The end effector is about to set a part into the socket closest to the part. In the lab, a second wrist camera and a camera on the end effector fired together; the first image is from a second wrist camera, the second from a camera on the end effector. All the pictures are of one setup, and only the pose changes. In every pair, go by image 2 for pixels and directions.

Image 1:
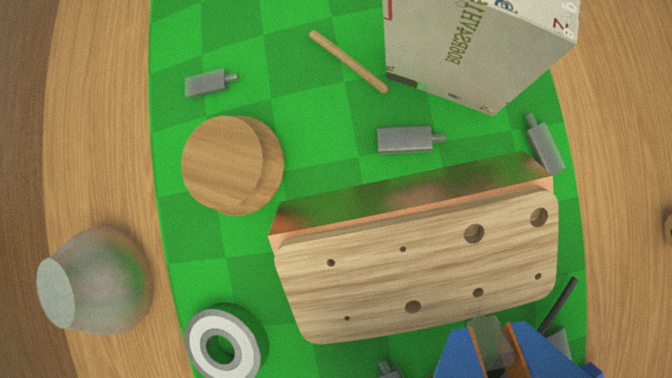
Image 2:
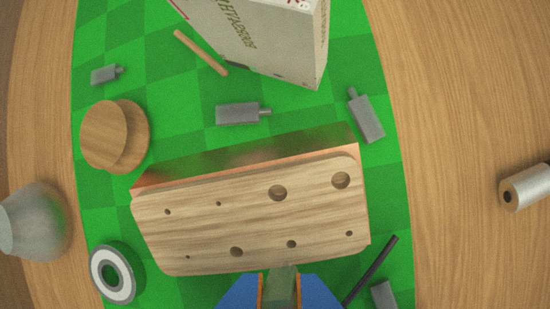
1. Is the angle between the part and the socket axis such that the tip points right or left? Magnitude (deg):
Right, 5 degrees
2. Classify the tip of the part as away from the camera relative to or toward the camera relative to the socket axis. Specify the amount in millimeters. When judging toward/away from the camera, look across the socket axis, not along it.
Away, 4.3 mm
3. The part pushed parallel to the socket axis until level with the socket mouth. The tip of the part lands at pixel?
(286, 250)
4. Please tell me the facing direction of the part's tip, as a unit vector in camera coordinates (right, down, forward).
[0.15, -0.17, 0.97]

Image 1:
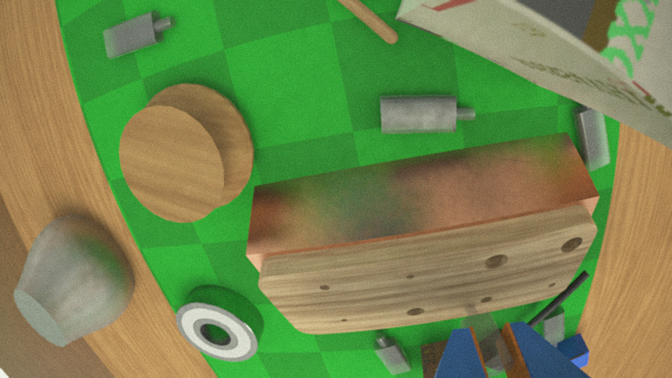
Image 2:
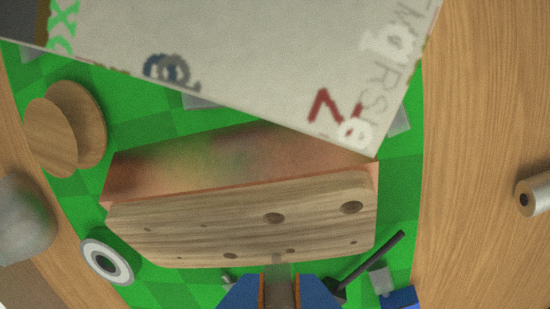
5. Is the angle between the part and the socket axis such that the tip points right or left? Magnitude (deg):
Left, 4 degrees
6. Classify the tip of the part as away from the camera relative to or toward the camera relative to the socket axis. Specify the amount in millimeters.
Away, 4.3 mm
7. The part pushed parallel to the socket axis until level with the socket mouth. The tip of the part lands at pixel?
(276, 254)
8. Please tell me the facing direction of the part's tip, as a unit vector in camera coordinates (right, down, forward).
[-0.04, -0.44, 0.90]

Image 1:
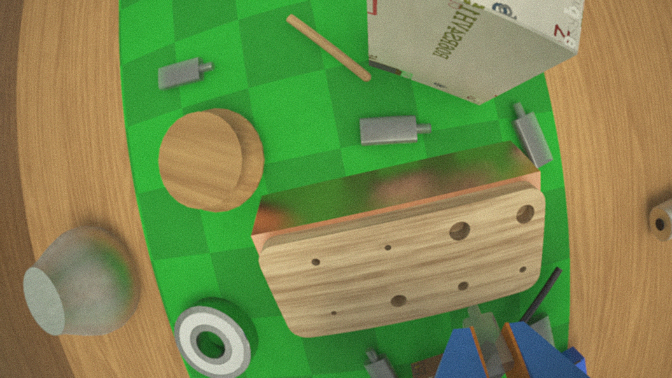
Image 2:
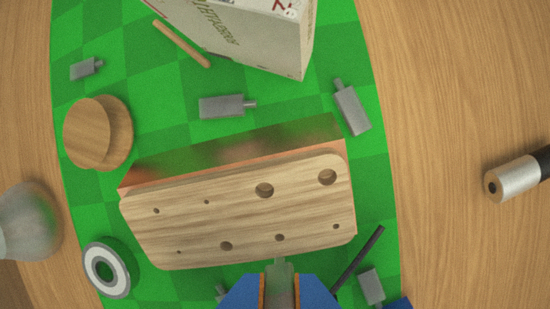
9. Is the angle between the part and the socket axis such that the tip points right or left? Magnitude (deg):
0 degrees
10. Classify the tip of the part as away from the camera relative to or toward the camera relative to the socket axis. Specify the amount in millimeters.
0.0 mm
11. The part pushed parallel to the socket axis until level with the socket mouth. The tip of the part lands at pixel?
(279, 237)
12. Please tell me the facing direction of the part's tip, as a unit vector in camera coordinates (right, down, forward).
[0.02, -0.40, 0.91]
